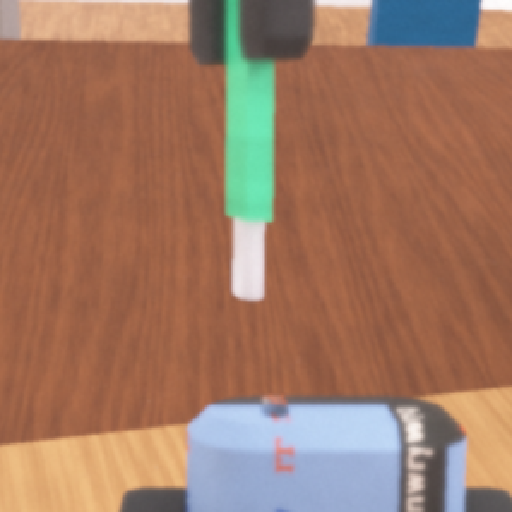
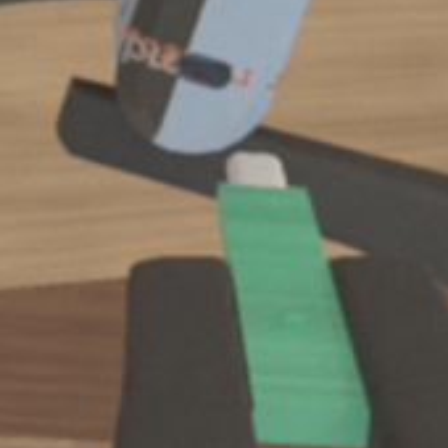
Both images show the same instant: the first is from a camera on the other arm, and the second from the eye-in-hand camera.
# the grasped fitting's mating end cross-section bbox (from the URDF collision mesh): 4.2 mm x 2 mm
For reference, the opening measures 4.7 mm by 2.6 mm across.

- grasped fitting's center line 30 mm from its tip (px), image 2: (293, 349)
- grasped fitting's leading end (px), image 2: (253, 165)
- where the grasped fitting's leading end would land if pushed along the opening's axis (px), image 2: (242, 115)
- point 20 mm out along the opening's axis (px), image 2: (219, 160)
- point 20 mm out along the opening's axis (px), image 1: (277, 192)
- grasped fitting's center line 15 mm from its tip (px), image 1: (249, 120)
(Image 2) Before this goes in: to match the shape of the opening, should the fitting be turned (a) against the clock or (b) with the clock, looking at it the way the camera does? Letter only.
b
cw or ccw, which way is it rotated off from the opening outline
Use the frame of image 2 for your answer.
ccw
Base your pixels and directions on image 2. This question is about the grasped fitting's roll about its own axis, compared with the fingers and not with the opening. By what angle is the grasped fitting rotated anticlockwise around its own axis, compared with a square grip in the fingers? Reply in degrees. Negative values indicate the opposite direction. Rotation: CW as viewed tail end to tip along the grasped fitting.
-4
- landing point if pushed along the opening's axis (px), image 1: (247, 423)
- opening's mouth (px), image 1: (274, 410)
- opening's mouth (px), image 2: (204, 71)
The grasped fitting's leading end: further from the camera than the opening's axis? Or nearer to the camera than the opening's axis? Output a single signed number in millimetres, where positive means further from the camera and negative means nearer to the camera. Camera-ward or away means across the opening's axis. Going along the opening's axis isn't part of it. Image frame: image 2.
4.4
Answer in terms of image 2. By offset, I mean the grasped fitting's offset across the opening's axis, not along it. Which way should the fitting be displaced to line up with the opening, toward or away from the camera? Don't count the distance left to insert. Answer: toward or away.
toward
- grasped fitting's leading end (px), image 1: (248, 295)
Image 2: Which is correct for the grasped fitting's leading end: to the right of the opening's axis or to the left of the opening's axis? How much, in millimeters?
right, 2.4 mm
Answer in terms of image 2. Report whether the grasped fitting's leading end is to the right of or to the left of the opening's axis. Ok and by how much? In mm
right, 2.4 mm
